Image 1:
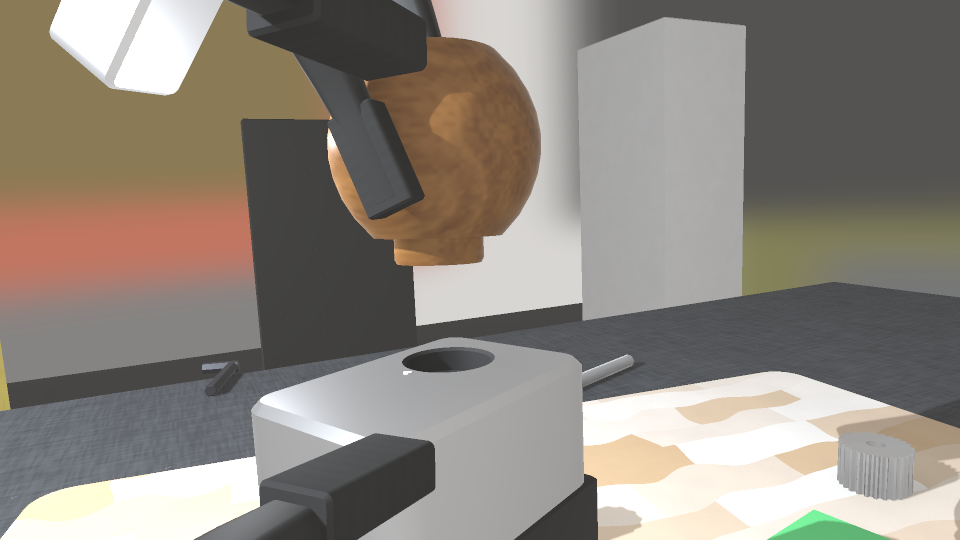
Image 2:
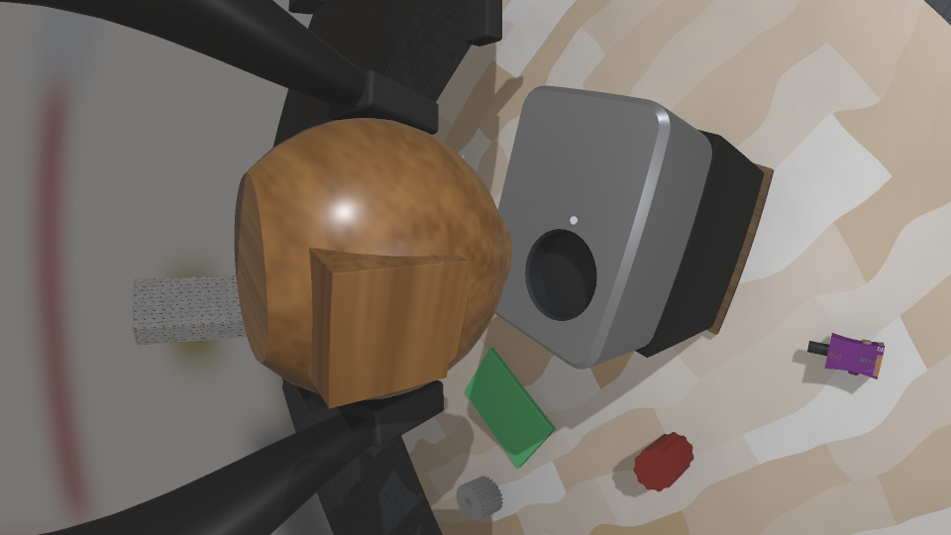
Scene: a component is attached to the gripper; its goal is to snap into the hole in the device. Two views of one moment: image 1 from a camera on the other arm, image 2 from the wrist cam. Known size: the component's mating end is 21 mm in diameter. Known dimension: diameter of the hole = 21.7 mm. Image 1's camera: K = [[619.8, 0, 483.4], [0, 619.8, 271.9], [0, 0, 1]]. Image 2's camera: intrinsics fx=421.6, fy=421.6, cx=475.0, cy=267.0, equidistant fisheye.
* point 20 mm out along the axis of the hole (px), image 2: (501, 279)
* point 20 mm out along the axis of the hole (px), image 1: (444, 280)
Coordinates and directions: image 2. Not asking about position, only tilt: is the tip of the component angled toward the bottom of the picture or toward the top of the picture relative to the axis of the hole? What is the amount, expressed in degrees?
up, 2.9 degrees
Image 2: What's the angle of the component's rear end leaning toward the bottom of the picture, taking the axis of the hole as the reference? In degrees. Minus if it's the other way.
+2.9
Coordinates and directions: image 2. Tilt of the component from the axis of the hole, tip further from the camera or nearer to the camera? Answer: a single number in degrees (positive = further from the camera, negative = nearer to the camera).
0.0
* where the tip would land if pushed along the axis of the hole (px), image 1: (444, 366)
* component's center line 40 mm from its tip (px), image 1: (433, 88)
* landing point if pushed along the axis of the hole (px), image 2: (554, 249)
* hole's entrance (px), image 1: (448, 358)
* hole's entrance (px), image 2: (558, 275)
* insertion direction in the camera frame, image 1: [0.04, 0.99, 0.13]
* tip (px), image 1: (439, 262)
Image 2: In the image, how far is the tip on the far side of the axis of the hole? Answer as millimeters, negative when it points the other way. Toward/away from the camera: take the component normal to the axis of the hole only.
+1.2
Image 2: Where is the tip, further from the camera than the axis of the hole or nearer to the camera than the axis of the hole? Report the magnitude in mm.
further, 1.2 mm
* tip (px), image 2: (478, 250)
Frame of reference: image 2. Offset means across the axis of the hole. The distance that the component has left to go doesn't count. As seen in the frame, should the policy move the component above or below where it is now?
Below
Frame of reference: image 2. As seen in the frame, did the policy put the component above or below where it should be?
Above
